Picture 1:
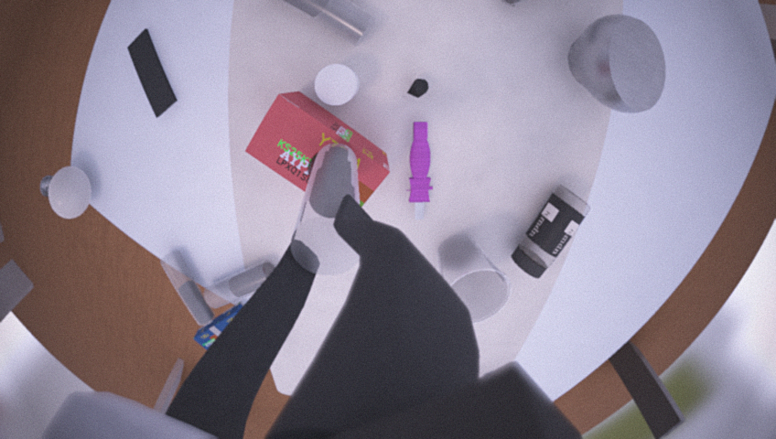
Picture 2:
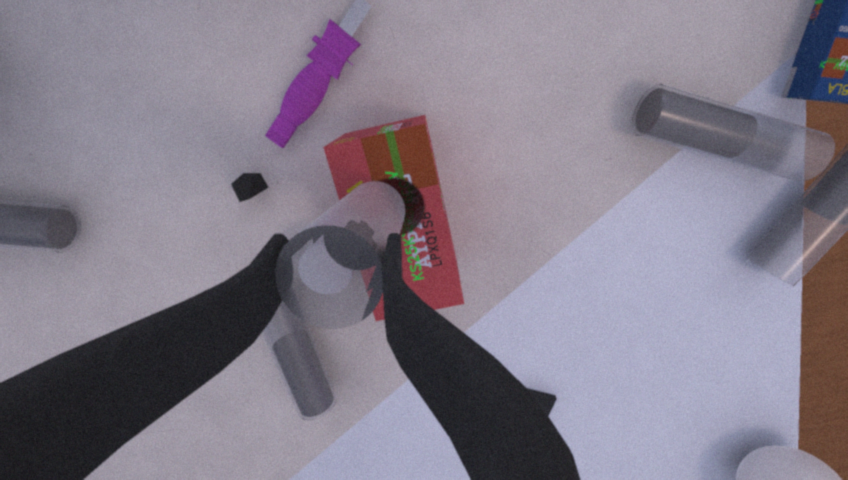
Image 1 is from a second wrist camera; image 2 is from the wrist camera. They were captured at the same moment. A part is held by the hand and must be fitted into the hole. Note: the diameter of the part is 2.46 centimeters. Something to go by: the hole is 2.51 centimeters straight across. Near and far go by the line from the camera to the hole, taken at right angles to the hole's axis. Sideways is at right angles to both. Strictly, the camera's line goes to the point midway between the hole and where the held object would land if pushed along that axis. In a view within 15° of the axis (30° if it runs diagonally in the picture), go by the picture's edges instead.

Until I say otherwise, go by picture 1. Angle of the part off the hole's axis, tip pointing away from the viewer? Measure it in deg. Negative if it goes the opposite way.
-1.8
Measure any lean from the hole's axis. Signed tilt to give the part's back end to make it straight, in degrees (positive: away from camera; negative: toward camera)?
-1.8°
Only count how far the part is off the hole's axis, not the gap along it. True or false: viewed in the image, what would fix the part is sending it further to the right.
False
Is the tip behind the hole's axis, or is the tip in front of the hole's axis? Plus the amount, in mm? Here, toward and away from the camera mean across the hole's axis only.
in front, 7 mm
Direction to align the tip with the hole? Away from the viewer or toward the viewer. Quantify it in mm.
away, 7 mm
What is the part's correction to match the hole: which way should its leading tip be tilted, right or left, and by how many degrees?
Right, 5.6 degrees
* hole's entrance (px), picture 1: (327, 170)
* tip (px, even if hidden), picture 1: (336, 162)
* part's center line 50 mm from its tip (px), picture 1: (331, 200)
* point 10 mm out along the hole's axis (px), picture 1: (325, 176)
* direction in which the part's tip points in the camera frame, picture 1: [-0.12, -0.51, 0.85]
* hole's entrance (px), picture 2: (394, 207)
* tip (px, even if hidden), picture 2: (375, 210)
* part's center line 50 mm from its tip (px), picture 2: (356, 239)
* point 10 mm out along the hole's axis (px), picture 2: (392, 214)
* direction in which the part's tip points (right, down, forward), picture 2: [0.01, -0.25, 0.97]
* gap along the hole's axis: 1 mm
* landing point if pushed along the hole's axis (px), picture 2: (376, 209)
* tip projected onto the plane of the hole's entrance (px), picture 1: (336, 161)
